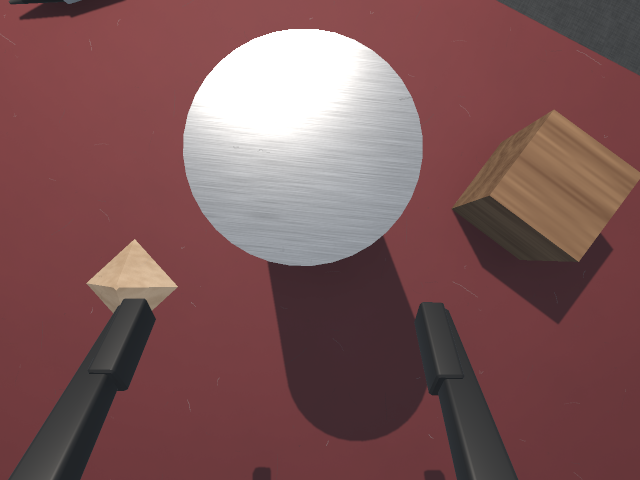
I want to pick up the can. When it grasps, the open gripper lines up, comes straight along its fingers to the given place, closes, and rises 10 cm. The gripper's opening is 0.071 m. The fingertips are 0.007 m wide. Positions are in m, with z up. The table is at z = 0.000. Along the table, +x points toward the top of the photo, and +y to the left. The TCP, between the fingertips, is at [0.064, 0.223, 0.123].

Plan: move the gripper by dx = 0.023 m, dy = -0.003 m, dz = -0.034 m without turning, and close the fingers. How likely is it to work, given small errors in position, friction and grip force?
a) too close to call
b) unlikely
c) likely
b

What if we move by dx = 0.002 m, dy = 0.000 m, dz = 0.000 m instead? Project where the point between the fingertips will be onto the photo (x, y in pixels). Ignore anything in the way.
[284, 304]

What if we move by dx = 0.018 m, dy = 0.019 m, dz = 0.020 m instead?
[184, 241]
